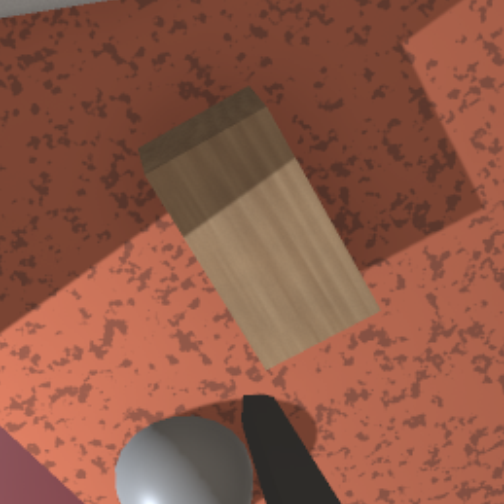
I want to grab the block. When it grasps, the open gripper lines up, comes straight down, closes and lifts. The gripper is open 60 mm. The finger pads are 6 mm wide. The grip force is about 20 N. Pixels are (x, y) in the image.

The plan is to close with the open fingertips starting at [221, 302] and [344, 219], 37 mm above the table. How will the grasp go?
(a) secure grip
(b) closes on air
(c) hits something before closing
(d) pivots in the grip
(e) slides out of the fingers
b
